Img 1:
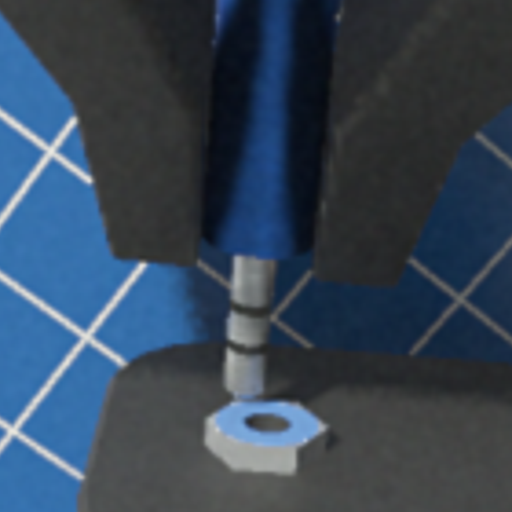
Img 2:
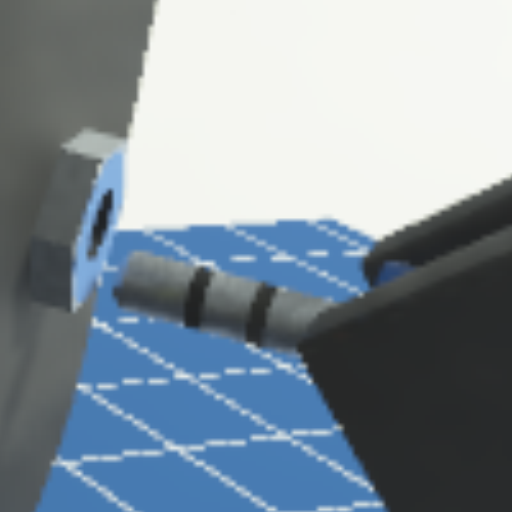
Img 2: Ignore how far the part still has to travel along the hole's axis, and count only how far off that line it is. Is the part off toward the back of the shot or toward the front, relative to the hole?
Toward the back
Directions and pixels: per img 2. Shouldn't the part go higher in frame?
Yes
